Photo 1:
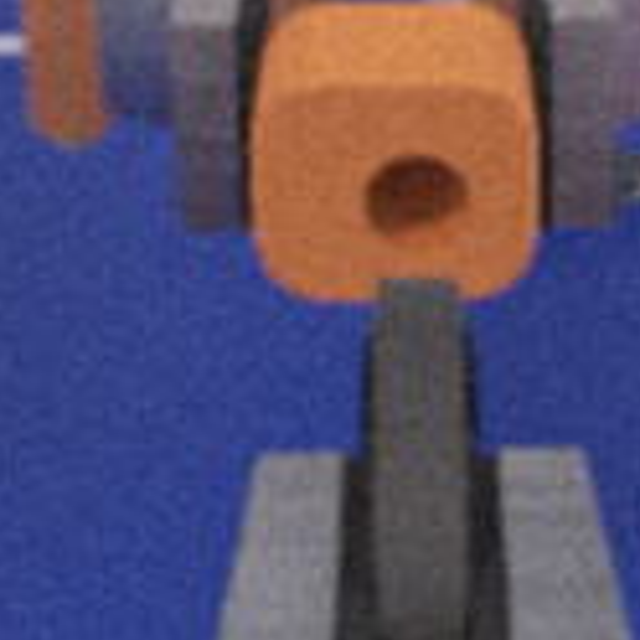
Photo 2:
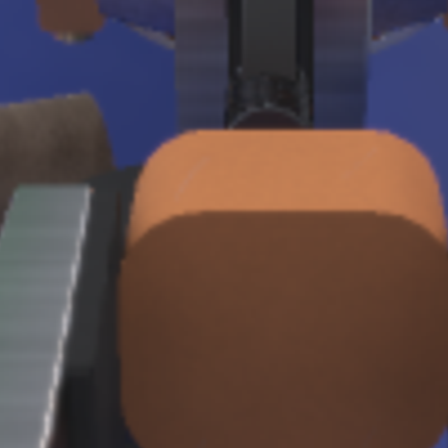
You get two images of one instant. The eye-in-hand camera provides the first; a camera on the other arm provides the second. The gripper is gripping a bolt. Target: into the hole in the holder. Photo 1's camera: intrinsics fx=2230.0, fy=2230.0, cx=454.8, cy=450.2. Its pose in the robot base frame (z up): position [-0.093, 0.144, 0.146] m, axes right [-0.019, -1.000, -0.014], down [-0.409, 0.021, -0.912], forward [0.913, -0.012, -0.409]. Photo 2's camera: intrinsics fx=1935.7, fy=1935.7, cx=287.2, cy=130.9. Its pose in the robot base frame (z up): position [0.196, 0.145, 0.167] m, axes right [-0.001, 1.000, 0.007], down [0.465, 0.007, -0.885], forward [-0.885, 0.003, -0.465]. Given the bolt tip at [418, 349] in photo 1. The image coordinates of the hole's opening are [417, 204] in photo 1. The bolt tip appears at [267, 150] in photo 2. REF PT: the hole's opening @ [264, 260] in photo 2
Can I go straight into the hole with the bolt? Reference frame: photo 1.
Yes. It's lined up and straight, so slide it straight in.
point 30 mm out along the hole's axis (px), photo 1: [419, 399]
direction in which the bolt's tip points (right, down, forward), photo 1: [-0.02, -0.53, 0.85]
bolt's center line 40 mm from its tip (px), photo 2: [271, 18]
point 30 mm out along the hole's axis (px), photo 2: [268, 124]
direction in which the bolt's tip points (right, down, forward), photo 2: [0.00, 0.34, -0.94]
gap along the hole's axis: 23 mm
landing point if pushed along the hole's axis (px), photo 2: [264, 260]
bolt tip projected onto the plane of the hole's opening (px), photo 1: [416, 204]
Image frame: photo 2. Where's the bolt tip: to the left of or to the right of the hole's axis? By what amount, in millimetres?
0 mm
